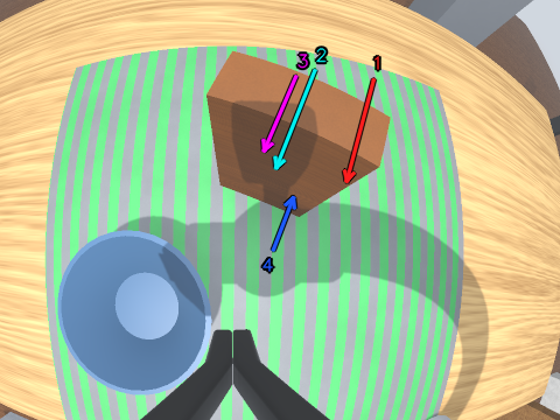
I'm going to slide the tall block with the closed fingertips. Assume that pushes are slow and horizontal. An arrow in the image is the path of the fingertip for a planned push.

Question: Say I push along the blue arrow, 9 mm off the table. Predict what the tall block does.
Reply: It slides, and turns counterclockwise by about 25° (seen from above).
